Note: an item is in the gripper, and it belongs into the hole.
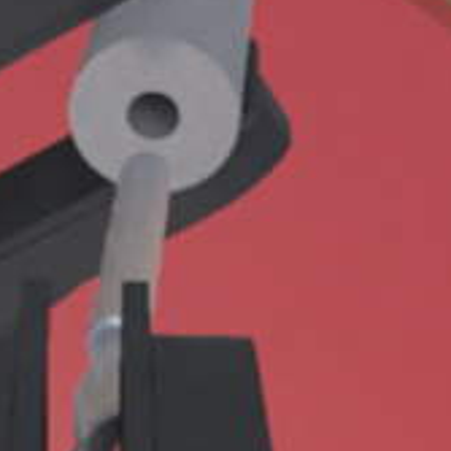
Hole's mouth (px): (153, 115)
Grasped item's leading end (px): (146, 173)
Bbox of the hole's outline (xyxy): [126, 91, 180, 139]
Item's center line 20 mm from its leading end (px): (121, 321)
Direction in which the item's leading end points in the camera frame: [0.12, -0.33, 0.94]
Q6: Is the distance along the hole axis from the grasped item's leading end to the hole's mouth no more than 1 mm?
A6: No
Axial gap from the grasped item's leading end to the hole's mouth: 4.4 mm
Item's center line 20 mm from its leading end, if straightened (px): (110, 348)
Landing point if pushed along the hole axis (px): (152, 142)
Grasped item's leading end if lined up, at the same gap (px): (146, 146)
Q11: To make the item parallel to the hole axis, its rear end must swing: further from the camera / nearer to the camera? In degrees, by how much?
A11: 5° further
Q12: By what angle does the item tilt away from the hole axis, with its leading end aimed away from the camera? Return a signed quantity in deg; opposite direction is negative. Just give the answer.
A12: 5
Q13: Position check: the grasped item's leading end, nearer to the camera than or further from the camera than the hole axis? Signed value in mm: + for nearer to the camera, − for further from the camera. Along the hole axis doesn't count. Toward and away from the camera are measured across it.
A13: -1.8
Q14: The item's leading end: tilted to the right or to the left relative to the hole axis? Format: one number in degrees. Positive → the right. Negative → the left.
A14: -1
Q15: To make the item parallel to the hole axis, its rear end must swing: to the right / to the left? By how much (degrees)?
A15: 1° left
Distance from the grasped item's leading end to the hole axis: 1.8 mm
